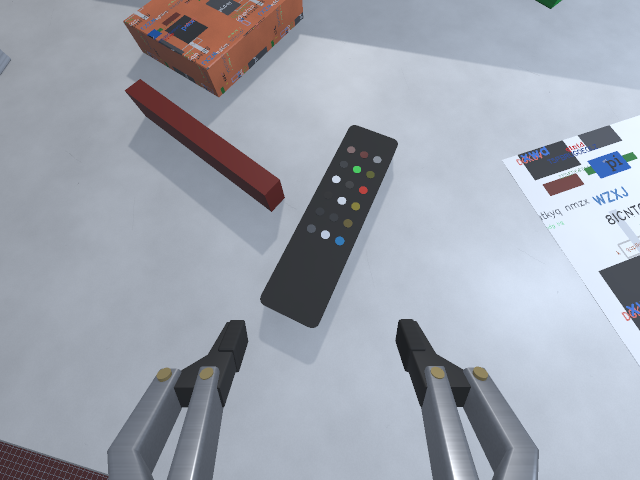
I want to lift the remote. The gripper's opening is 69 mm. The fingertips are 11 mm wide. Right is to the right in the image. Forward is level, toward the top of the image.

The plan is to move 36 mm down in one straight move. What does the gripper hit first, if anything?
Nothing

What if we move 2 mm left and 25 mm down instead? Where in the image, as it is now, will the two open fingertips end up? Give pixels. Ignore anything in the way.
(255, 330) and (380, 330)

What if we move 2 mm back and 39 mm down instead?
(263, 334) and (379, 333)

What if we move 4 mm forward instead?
(247, 321) and (395, 320)

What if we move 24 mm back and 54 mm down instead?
(266, 370) and (376, 369)
